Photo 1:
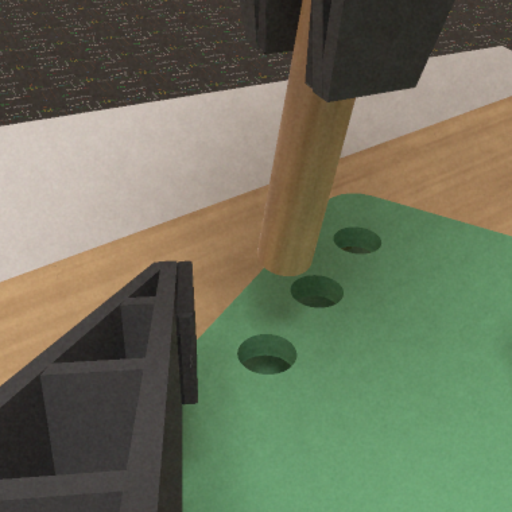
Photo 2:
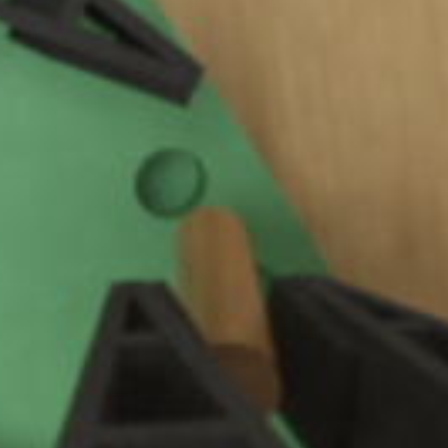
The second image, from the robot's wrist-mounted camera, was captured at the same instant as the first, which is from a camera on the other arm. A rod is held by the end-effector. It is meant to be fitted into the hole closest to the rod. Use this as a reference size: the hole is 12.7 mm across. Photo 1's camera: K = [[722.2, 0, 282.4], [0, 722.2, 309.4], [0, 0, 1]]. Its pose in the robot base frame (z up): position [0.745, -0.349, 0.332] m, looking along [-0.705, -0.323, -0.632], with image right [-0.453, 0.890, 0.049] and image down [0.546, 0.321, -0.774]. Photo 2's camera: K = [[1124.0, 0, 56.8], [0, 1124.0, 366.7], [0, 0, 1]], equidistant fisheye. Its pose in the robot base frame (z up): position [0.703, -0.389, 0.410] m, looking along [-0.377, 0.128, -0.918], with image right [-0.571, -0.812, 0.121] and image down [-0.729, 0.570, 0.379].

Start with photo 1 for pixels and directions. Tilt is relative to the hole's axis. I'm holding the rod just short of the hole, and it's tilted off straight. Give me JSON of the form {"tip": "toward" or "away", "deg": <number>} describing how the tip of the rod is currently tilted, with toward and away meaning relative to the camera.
{"tip": "away", "deg": 10.3}
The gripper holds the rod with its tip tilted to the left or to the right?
The tip is tilted to the left.
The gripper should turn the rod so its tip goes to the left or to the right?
So the tip goes to the right.
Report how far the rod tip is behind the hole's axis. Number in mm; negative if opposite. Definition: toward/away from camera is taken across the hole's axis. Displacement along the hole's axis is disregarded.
2
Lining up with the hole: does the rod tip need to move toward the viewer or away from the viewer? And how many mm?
2 mm toward
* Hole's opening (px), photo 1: (267, 353)
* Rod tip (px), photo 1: (284, 255)
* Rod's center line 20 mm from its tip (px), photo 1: (302, 176)
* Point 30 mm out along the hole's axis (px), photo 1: (272, 235)
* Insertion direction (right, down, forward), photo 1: [-0.05, 0.77, 0.63]
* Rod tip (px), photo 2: (210, 241)
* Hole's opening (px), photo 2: (170, 184)
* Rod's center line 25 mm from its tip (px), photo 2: (217, 295)
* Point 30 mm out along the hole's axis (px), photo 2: (215, 230)
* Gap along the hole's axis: 24 mm
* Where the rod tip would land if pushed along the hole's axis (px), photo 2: (175, 202)
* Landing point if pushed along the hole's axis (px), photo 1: (279, 346)
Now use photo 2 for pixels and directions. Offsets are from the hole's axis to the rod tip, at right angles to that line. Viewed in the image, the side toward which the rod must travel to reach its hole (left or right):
Left
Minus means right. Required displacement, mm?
1 mm
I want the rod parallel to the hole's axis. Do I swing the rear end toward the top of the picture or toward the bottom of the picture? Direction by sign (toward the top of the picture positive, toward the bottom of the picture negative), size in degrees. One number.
0.5
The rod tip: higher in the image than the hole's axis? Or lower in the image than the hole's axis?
Lower
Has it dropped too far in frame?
Yes
